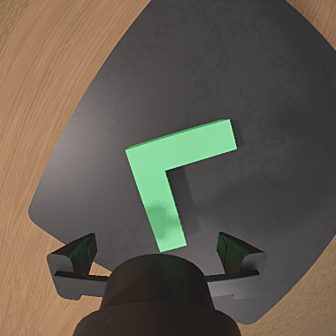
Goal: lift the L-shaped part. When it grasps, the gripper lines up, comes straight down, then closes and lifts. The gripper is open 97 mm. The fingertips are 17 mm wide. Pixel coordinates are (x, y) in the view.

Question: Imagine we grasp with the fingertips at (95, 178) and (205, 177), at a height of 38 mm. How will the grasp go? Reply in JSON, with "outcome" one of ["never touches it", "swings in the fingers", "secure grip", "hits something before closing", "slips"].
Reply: {"outcome": "never touches it"}
